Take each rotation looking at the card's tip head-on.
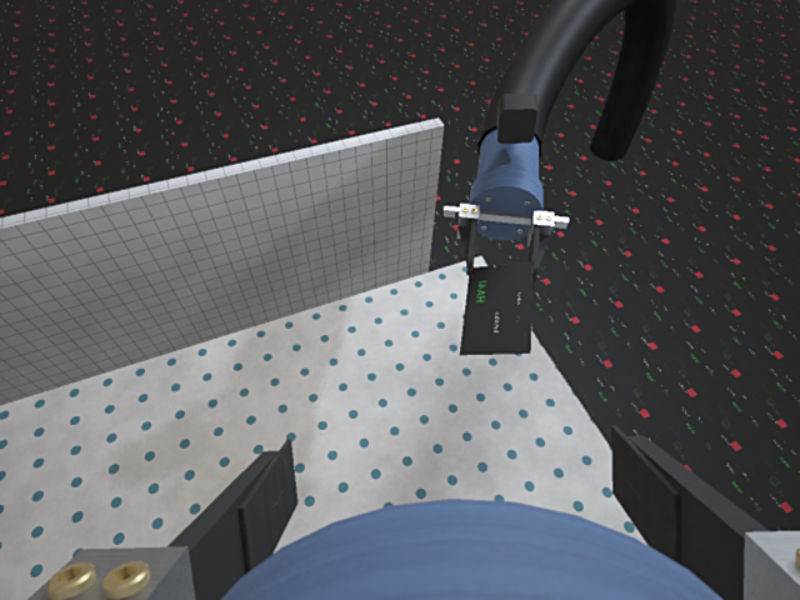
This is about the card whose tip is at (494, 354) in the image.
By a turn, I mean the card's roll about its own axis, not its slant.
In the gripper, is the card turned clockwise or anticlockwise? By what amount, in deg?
19 deg anticlockwise

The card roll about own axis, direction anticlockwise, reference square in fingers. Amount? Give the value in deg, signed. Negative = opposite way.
19
